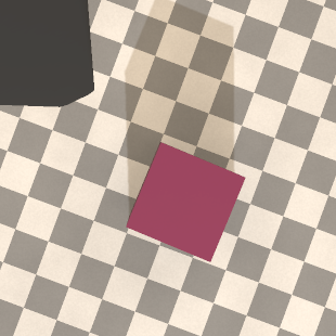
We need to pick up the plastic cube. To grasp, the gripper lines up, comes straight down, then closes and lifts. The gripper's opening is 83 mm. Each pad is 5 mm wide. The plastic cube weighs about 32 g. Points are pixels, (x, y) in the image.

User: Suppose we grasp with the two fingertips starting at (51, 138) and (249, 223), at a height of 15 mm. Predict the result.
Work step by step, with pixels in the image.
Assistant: Way in: clear.
The fingers overlap it by 18 mm from their tips.
Width at the pads: 32 mm
Once gripped, the pads press on it head-on.
Weight: about 32 g
Center of mass: (183, 198), 1 mm horizontally from the middle of where it's gripped
The pads can hold that.
Answer: It's held firmly, and lifts cleanly.
